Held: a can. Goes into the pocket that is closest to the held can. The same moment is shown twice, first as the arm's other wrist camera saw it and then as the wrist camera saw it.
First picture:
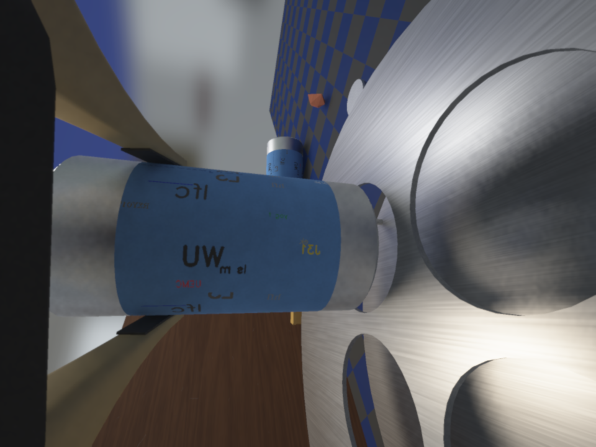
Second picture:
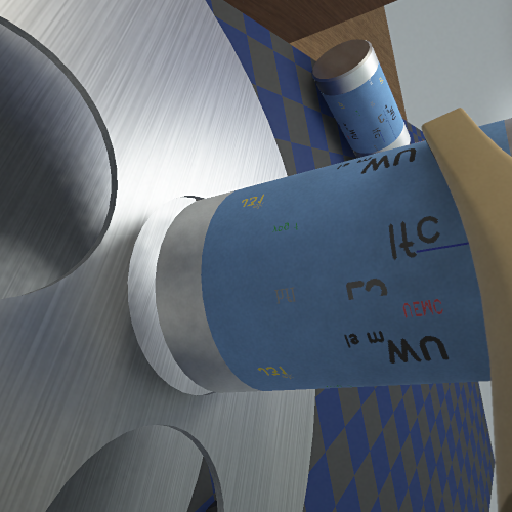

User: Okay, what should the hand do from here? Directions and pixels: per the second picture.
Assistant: It's lined up and straight, so push it straight in.

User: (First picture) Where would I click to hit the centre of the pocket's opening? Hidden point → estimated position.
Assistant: [359, 246]

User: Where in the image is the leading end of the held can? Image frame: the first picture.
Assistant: [347, 246]

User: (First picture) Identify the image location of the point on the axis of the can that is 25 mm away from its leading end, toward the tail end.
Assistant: [301, 244]

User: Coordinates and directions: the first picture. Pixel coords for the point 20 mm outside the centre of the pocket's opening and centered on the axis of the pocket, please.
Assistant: [323, 245]

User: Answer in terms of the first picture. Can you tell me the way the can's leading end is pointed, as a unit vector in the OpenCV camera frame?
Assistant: [0.96, 0.06, 0.26]

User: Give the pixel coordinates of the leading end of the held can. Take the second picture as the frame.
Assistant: [223, 291]

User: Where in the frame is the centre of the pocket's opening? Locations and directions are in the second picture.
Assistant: [207, 291]

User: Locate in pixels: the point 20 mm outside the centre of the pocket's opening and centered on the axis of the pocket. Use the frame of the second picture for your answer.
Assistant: [256, 283]

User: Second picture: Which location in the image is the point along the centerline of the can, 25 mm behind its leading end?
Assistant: [287, 282]

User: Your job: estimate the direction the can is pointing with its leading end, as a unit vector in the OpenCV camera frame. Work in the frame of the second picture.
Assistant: [-0.90, 0.19, 0.40]

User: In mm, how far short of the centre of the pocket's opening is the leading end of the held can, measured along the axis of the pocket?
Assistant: 7.3 mm

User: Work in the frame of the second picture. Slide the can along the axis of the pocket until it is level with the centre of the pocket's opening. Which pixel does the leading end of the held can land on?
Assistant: [206, 294]

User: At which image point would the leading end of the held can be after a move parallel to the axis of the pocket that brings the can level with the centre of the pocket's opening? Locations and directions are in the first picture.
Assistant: [360, 246]
